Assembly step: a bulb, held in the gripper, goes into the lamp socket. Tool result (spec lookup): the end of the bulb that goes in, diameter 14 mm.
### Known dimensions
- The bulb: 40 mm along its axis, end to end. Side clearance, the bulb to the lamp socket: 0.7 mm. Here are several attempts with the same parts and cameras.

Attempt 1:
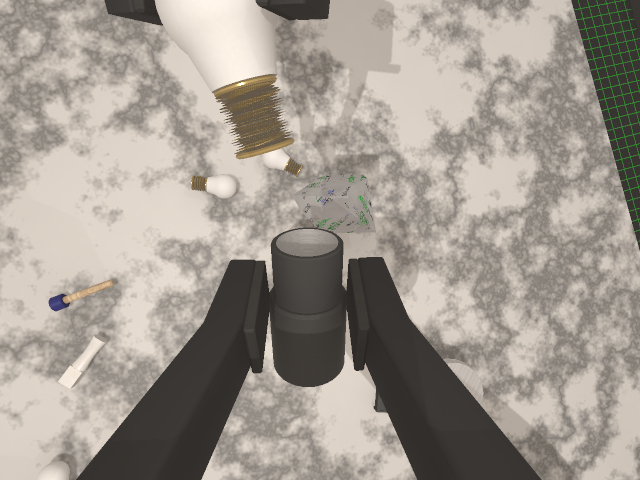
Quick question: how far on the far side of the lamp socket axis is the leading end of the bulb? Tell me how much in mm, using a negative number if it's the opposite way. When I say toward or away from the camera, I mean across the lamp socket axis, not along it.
2
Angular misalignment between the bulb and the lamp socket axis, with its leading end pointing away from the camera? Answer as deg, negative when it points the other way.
-6
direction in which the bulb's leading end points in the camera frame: [0.26, 0.90, 0.35]

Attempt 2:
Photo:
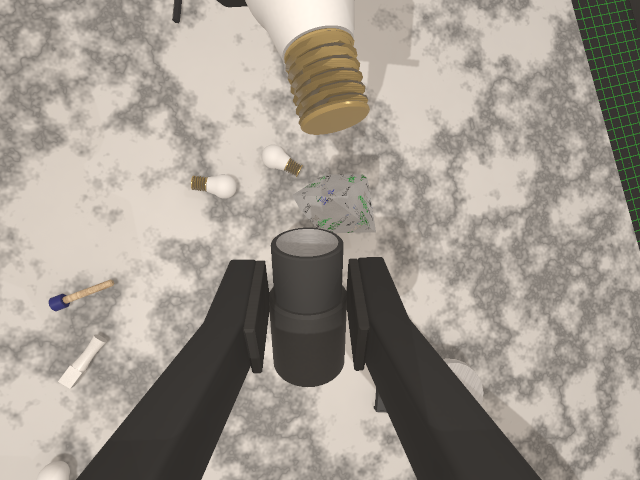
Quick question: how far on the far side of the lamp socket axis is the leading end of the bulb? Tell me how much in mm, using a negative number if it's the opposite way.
-8
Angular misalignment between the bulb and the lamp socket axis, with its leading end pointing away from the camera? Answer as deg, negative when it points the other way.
-26
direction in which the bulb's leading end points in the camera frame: [0.24, 0.97, -0.01]

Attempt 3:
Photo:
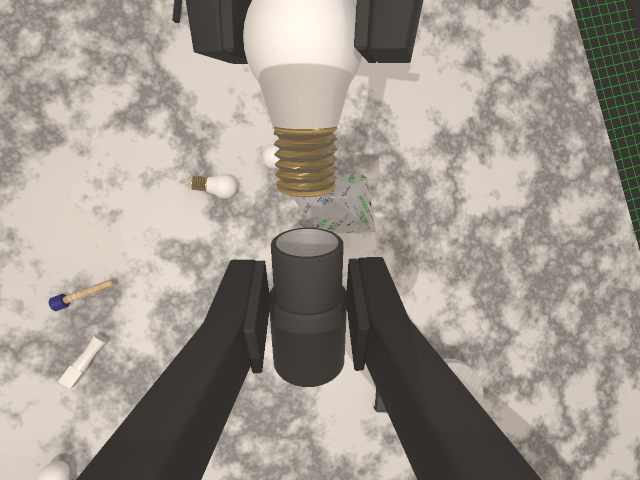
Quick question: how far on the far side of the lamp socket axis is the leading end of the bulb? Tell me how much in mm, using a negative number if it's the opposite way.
0
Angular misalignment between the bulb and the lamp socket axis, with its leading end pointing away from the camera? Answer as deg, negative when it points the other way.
0
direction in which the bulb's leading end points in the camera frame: [0.00, 0.90, 0.44]

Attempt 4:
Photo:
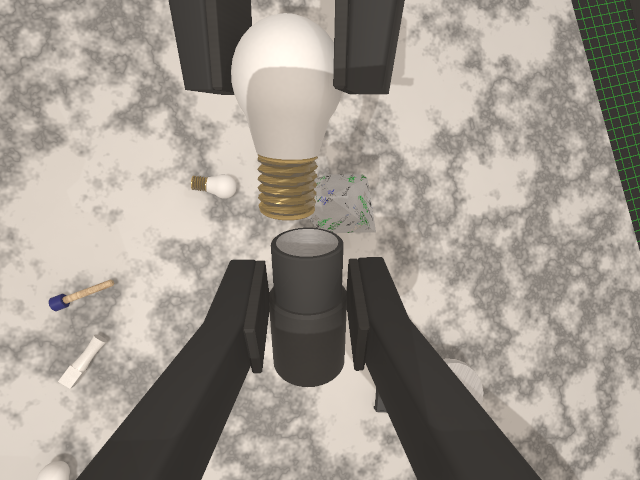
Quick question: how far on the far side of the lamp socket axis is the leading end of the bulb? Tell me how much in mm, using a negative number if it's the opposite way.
3
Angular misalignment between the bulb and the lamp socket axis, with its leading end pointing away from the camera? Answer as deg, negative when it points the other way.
1
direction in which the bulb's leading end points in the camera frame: [-0.05, 0.89, 0.44]

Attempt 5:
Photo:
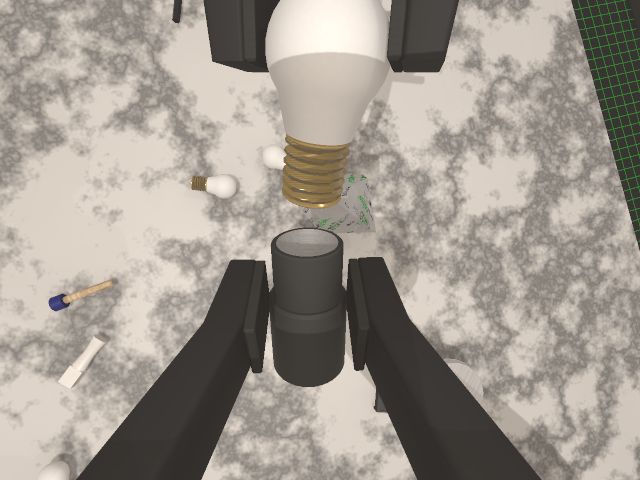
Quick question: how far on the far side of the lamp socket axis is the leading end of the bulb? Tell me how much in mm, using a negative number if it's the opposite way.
-1
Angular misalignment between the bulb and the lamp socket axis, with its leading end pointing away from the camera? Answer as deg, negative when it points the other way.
7
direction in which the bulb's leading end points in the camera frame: [-0.12, 0.83, 0.54]

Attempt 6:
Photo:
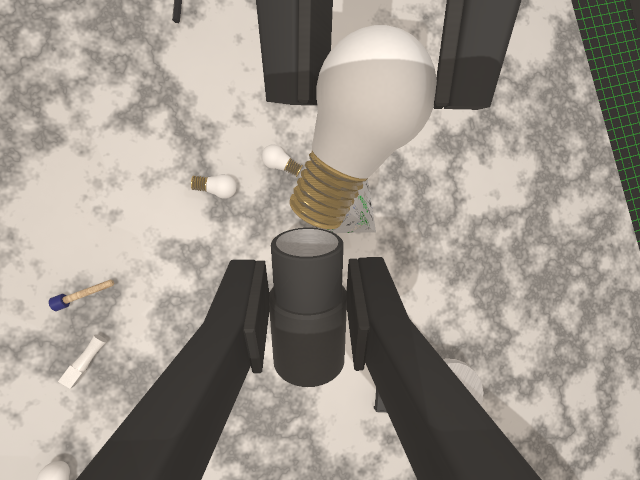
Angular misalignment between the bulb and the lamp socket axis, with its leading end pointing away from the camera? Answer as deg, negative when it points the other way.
8
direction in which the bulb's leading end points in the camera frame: [-0.41, 0.76, 0.50]

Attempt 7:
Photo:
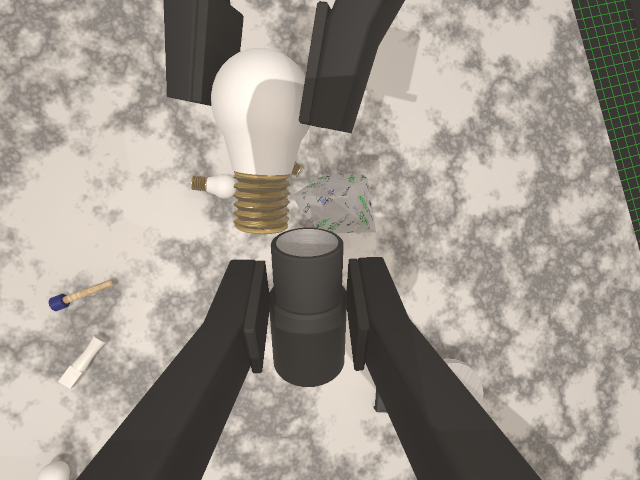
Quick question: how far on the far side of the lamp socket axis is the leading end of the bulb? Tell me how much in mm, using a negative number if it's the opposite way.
5
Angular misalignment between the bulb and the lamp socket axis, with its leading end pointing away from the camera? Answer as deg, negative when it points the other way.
-7
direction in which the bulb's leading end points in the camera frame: [-0.07, 0.95, 0.31]

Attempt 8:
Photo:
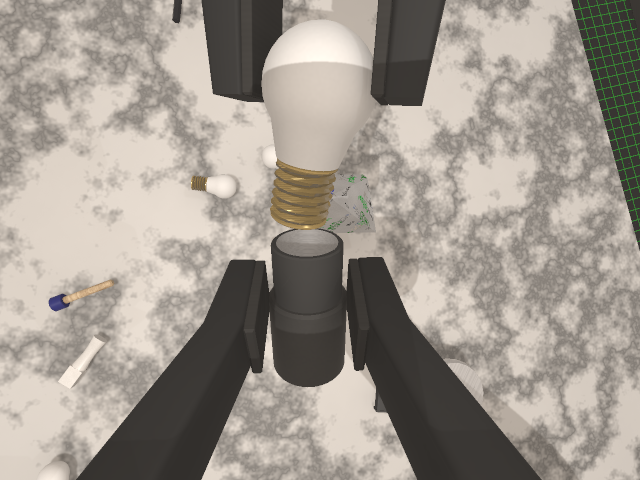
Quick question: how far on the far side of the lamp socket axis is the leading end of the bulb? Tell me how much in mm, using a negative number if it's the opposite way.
0
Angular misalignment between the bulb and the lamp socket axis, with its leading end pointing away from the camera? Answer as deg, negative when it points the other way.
3
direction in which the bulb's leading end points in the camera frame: [-0.18, 0.86, 0.47]
